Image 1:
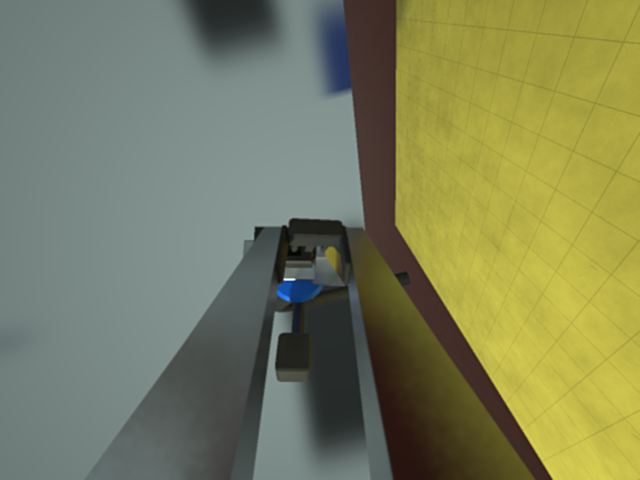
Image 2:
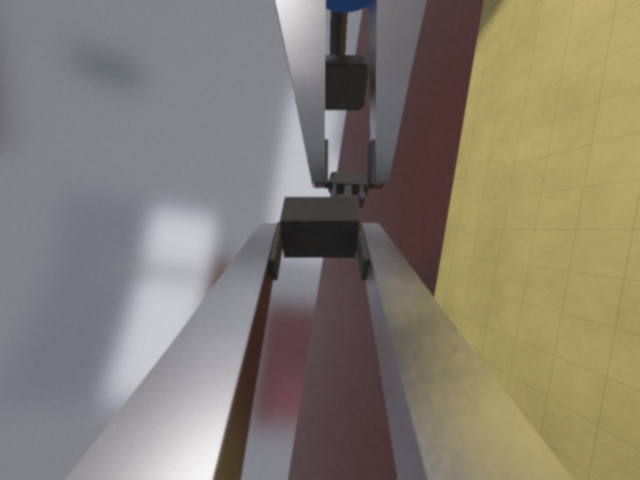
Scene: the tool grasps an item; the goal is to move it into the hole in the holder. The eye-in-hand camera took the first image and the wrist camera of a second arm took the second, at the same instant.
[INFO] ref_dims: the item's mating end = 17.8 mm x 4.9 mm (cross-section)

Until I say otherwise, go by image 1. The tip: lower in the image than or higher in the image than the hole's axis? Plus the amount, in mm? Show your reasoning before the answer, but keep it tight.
Tip at [308, 247], hole at [283, 250]
Gap along the axis ≈ 6.7 mm
Pushed straight in, it lands at [308, 249]
Its miss has a component of 0.9 px toward the top of the picture
Scale that way ≈ 1.87 px/mm
Offset = 0.9 / 1.87 = 0.5 mm
=> 0.5 mm higher
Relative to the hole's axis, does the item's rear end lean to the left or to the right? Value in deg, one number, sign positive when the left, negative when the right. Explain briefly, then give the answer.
Tip at [308, 247]
30 mm back along its center line: [315, 228]
If it were straight, that would be at [307, 232]
The difference has a component of 8.8 px to the right
At about 2.51 px/mm, that's 8.8 / 2.51 = 3.5 mm
Its rear end leans asin(3.5 / 30) = 7° that way, so its tip points to the left
=> -7
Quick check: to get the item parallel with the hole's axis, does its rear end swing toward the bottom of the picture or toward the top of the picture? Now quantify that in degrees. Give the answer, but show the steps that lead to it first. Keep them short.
Tip at [308, 247]
30 mm back along its center line: [315, 228]
If it were straight, that would be at [307, 232]
The difference has a component of 4.0 px toward the top of the picture
At about 2.43 px/mm, that's 4.0 / 2.43 = 1.6 mm
Its rear end leans asin(1.6 / 30) = 3° that way, so its tip points toward the bottom of the picture
=> 3 degrees down
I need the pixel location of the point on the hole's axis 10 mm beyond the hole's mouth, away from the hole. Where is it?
[281, 246]
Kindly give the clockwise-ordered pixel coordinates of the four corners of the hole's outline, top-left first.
[266, 245], [301, 245], [301, 256], [265, 255]
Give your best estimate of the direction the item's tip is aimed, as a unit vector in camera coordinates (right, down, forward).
[-0.14, 0.26, 0.96]
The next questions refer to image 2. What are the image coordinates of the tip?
[347, 202]
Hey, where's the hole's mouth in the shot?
[320, 208]
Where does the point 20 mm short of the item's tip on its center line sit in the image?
[348, 185]
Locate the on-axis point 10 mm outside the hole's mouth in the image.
[320, 197]
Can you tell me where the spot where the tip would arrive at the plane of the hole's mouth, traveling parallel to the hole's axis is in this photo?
[348, 209]
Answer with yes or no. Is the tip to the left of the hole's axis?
No
